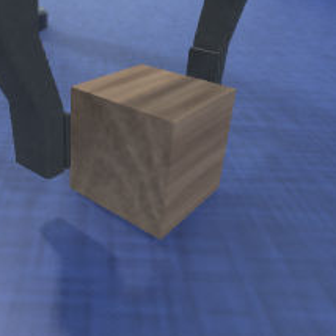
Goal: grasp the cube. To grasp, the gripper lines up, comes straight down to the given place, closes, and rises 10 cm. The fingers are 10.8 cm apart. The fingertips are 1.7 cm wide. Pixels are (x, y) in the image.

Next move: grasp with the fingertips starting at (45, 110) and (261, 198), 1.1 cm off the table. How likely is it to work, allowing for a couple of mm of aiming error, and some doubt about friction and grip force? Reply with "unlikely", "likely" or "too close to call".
likely
